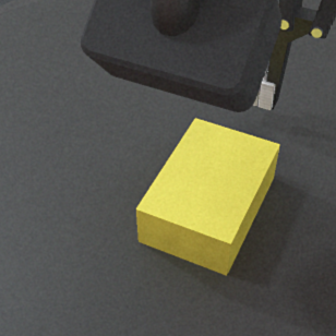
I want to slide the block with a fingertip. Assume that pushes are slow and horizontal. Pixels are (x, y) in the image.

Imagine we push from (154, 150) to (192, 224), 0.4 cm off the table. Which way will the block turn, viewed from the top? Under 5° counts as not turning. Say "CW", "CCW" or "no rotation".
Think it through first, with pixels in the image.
In the image, it goes mostly down.
The center of mass is at (210, 192). Projected to the push's height, it's at (209, 202).
The push's line passes left of the center of mass.
Pushing down, left of the center of mass, turns it counterclockwise.
Answer: CCW
